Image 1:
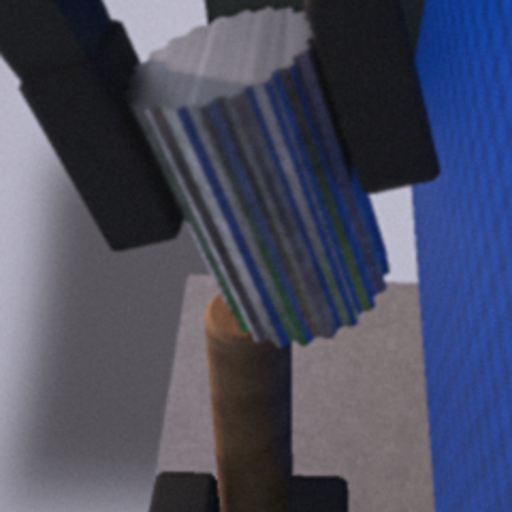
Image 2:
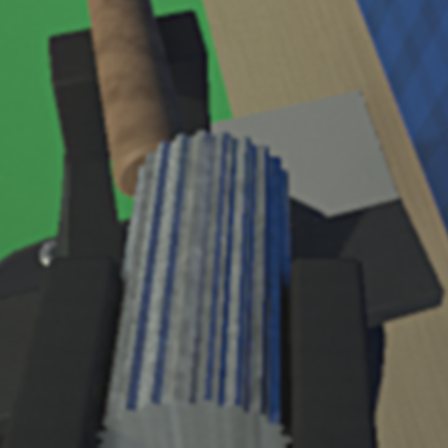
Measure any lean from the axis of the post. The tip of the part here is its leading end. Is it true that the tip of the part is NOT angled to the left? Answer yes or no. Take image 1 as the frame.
yes
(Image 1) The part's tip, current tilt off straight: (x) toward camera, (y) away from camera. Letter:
y
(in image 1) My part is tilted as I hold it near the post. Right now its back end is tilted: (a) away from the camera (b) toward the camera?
b
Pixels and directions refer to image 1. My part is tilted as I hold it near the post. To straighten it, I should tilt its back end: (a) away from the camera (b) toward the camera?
a
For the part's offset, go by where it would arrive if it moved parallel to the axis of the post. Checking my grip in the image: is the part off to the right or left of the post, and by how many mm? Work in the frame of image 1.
Right, 6 mm
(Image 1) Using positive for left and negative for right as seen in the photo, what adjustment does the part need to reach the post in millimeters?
+6 mm
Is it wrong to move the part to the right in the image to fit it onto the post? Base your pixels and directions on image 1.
Yes
